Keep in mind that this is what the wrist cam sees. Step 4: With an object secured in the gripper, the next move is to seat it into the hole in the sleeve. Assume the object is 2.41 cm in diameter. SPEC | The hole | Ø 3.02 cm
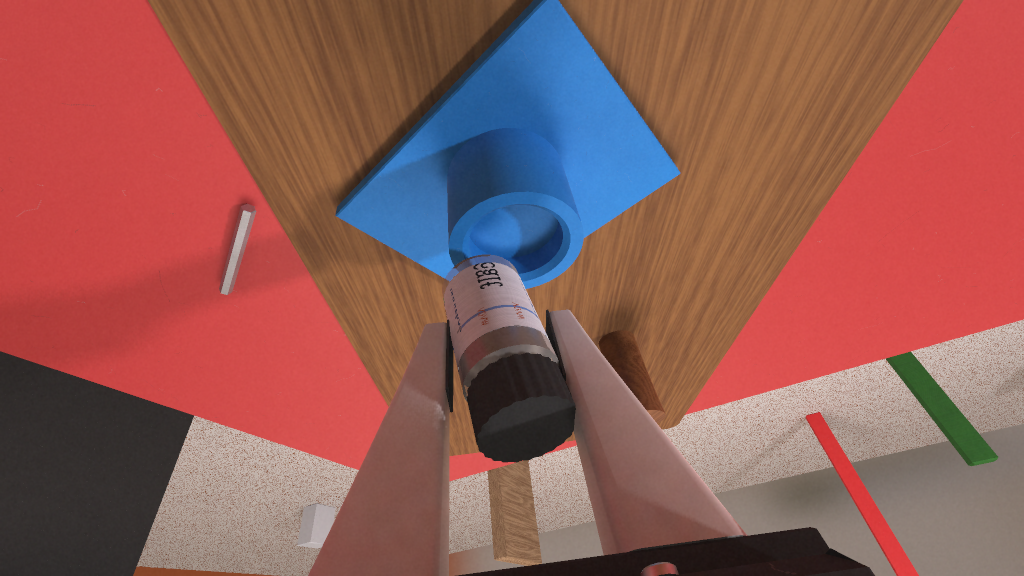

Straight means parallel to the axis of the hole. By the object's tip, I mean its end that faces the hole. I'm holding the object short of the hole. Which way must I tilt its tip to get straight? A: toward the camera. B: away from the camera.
A
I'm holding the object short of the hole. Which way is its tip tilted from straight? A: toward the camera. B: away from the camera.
B
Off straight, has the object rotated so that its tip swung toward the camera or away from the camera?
Away from the camera
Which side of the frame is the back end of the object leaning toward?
Right
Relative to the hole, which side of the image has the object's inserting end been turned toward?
Left
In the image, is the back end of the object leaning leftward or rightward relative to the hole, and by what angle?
Rightward, 9°
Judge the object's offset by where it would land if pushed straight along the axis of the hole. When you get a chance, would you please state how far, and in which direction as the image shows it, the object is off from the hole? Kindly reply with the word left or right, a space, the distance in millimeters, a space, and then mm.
left 12.8 mm
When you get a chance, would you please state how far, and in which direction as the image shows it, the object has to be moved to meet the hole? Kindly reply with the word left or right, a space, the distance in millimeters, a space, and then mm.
right 12.8 mm
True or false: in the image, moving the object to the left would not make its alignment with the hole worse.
False
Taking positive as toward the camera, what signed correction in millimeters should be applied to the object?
+4.9 mm
